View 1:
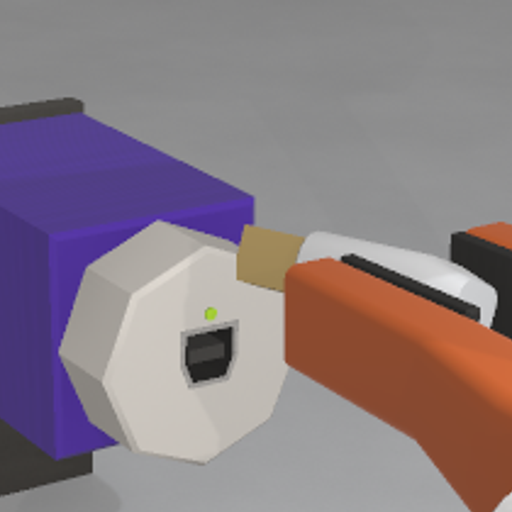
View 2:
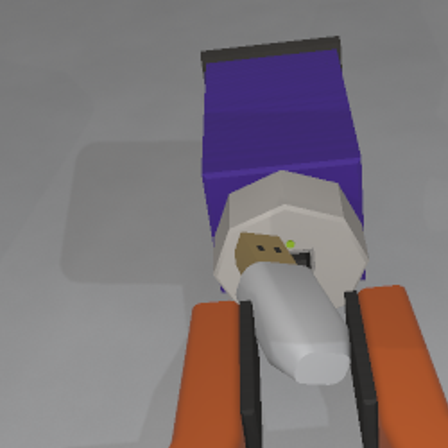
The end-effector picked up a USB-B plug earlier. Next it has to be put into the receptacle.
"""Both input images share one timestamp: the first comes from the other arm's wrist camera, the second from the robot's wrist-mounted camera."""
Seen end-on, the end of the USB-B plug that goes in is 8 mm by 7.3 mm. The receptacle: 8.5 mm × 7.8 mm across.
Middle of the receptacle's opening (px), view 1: (209, 355)
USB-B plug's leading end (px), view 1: (254, 256)
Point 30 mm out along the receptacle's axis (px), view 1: (323, 425)
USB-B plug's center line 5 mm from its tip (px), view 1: (282, 263)
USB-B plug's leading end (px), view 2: (254, 249)
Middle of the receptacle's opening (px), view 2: (292, 267)
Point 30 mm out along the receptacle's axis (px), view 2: (301, 362)
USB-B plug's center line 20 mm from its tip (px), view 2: (288, 310)
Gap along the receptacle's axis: 21.8 mm
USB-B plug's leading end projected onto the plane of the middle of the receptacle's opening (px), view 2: (251, 186)
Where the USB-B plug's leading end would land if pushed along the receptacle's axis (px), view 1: (170, 213)
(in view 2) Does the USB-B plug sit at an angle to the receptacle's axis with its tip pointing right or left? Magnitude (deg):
16° left
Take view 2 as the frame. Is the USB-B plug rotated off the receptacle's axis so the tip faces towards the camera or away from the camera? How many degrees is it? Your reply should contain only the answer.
4° away
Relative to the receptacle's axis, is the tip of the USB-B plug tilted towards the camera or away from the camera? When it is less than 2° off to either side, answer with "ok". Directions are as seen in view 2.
Away
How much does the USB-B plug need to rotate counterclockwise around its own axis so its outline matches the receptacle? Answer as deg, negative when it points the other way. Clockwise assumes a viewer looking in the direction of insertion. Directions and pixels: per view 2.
+24
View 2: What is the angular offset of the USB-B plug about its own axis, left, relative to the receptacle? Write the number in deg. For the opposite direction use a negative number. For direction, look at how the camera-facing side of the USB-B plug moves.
-24
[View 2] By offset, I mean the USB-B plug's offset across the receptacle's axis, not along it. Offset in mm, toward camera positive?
22.9 mm
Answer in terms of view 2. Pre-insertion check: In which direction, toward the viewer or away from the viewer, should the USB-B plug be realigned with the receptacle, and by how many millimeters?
Away from the viewer, 22.9 mm
